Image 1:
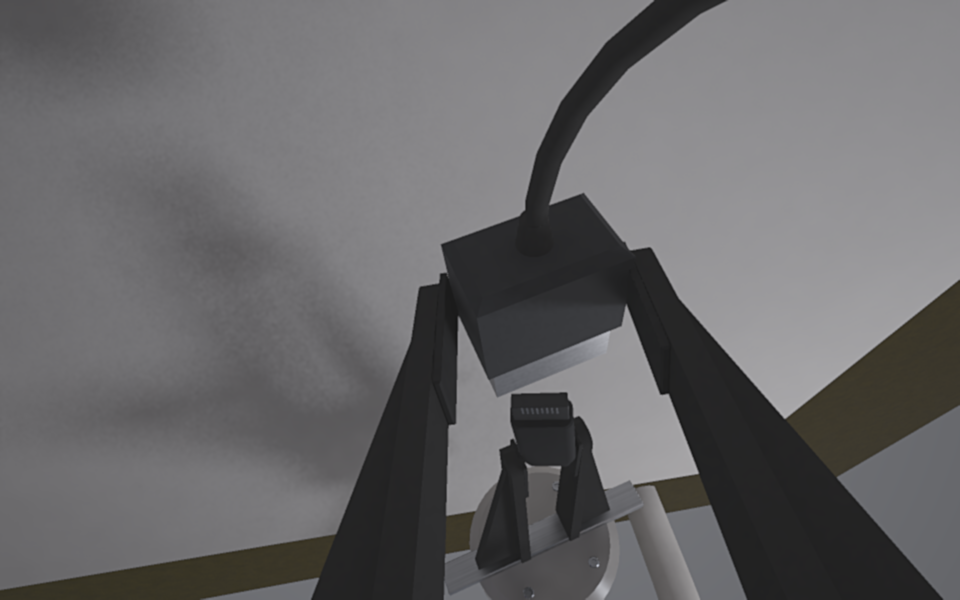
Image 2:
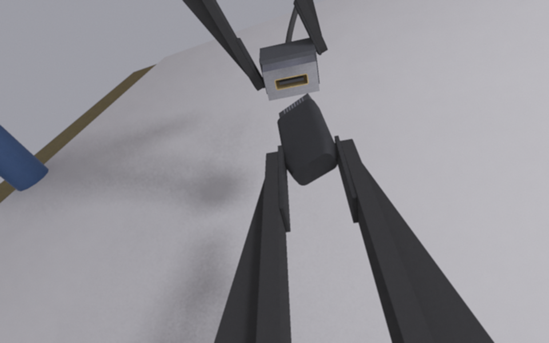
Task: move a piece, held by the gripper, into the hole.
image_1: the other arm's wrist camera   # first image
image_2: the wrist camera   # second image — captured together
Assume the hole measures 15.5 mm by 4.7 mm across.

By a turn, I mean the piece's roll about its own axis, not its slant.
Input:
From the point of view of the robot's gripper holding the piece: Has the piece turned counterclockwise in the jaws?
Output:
yes

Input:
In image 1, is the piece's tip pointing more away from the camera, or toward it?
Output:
toward

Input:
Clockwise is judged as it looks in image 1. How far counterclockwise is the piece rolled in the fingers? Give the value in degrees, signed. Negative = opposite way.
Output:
-25

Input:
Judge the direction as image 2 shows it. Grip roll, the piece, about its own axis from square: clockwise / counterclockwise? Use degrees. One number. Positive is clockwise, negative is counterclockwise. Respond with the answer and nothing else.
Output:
-25

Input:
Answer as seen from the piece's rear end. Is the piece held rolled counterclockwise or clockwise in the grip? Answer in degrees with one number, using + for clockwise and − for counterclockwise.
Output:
-25
